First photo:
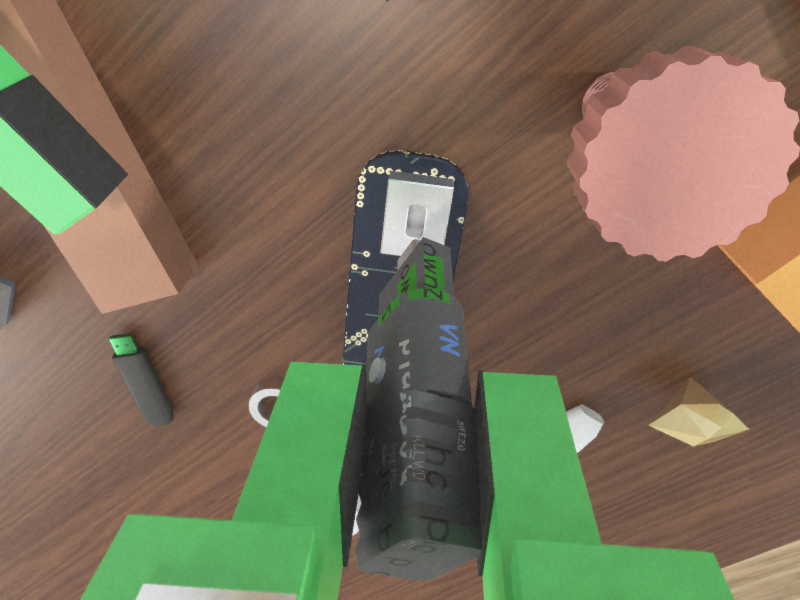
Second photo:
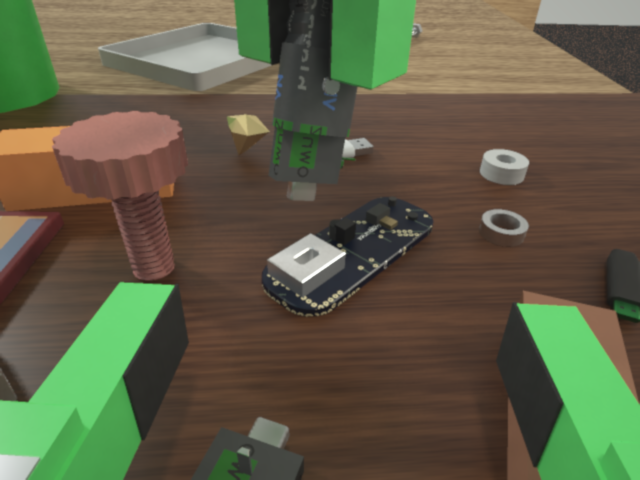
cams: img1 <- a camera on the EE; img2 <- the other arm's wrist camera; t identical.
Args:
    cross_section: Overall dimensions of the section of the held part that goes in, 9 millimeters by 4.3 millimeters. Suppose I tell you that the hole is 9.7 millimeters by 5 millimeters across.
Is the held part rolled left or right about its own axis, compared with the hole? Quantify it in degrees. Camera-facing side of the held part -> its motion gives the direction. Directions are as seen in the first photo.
Right, 22 deg
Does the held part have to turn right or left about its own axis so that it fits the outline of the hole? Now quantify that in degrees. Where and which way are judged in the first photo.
Left, 22 deg
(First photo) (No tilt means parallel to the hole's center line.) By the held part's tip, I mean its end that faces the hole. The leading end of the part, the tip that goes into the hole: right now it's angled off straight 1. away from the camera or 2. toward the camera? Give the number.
2
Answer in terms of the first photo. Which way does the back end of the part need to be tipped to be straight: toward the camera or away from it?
The back end needs to be tipped toward the camera.
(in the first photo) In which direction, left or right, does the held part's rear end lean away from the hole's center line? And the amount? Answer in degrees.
Right, 5 deg
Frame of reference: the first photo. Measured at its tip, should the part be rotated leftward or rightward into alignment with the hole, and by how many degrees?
Rightward, 5°
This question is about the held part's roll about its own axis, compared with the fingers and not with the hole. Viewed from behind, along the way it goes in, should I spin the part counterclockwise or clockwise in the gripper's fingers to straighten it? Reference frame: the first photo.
counterclockwise
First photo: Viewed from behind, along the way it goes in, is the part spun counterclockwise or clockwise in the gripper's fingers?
clockwise
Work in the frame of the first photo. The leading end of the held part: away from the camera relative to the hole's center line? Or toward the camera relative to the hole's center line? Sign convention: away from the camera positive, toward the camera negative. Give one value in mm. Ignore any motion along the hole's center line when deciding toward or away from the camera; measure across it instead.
-3.1
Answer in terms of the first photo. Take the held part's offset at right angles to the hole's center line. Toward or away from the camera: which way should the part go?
Away from the camera
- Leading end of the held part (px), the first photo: (412, 252)
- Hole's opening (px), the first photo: (415, 222)
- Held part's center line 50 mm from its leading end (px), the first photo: (416, 444)
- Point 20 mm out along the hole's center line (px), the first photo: (412, 253)
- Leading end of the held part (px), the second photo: (300, 198)
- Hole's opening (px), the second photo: (306, 255)
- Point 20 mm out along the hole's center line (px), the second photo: (306, 209)
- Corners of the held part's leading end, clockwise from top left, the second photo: (286, 196), (309, 197), (314, 201), (291, 200)
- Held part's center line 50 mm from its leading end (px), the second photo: (325, 35)
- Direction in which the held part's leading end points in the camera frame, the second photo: [-0.17, 0.93, 0.32]
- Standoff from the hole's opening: 25.7 mm
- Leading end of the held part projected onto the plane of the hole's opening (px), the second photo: (301, 259)
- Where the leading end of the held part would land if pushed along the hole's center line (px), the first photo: (416, 212)
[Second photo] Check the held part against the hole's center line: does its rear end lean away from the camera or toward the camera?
Away
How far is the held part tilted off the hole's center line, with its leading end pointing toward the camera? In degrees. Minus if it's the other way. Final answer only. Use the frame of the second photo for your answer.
17
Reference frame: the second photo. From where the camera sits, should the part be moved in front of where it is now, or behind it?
behind
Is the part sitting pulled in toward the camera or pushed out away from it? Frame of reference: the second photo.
Pulled in toward the camera, 2.3 mm.
